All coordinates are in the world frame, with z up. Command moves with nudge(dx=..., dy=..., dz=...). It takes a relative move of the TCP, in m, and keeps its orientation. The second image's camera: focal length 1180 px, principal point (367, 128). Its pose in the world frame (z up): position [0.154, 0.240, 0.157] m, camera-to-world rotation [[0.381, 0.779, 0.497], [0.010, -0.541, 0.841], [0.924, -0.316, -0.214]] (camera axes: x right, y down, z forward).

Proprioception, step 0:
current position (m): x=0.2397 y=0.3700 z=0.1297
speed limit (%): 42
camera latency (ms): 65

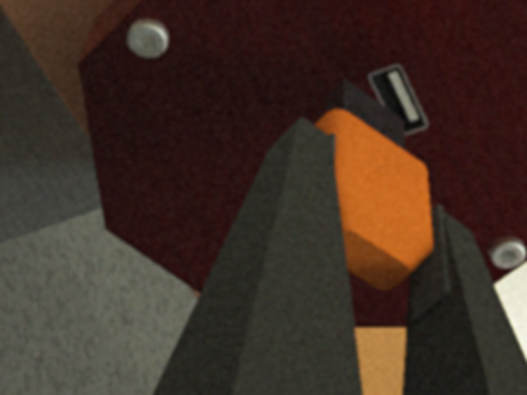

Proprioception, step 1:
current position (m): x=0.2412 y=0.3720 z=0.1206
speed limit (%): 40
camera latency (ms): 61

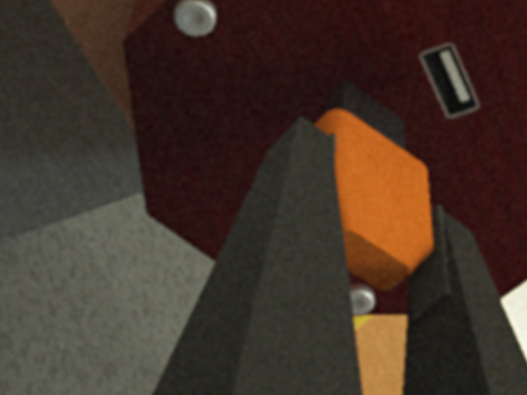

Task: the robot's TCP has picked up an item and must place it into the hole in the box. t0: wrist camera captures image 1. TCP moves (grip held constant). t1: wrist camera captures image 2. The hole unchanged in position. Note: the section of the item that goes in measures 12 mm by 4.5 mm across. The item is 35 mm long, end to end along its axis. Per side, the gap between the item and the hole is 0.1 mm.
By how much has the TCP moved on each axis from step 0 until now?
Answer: x=0.0015 y=0.0020 z=-0.0091
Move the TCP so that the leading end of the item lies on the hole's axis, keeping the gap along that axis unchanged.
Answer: nudge(dx=0.0030, dy=0.0001, dz=0.0129)
